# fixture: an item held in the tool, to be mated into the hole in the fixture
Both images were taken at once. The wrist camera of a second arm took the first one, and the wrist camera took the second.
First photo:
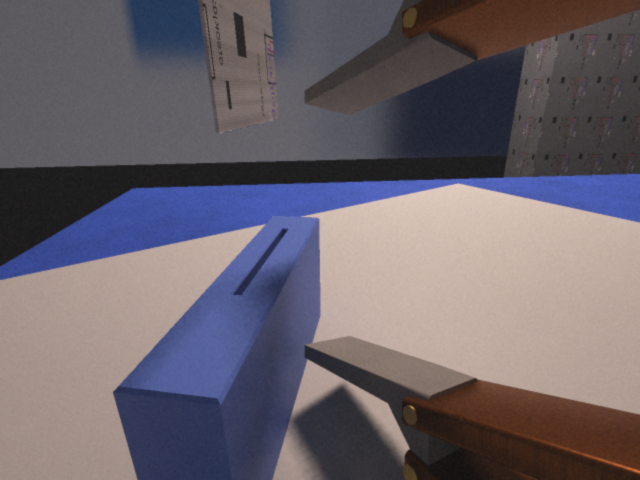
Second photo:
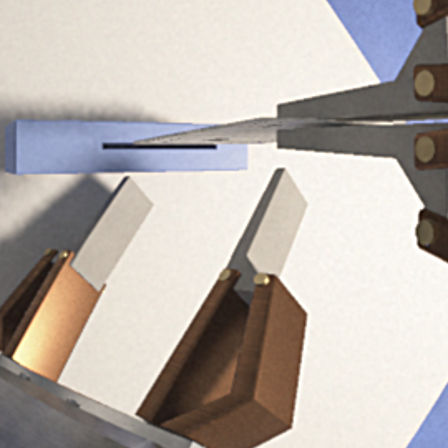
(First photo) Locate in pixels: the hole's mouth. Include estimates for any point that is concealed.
(265, 255)

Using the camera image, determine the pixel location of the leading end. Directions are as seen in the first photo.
(254, 125)

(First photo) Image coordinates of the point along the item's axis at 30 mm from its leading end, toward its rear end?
(243, 13)

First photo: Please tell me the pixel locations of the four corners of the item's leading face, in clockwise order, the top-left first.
(218, 133), (275, 119), (277, 119), (221, 133)

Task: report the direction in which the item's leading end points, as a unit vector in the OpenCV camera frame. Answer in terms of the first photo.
[0.04, 0.93, 0.36]

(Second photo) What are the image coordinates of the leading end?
(201, 142)

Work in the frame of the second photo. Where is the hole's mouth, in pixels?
(161, 146)

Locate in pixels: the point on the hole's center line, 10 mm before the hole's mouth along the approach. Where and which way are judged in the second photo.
(170, 145)

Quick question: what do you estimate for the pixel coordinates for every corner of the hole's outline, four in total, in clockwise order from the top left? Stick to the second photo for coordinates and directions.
(102, 142), (216, 143), (216, 148), (102, 148)

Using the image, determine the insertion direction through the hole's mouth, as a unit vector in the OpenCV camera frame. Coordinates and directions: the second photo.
[-0.59, 0.02, 0.81]

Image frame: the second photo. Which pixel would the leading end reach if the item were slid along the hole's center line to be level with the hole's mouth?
(159, 145)

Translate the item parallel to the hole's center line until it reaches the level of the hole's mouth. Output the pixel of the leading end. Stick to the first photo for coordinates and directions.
(264, 256)

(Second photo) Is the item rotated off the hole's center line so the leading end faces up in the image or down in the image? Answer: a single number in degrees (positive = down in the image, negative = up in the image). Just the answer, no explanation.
1

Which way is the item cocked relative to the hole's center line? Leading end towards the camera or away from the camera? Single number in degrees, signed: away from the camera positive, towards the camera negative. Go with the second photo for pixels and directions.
0

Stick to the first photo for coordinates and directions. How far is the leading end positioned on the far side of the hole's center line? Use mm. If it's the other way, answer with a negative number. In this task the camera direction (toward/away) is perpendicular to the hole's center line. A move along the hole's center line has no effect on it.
-1.1
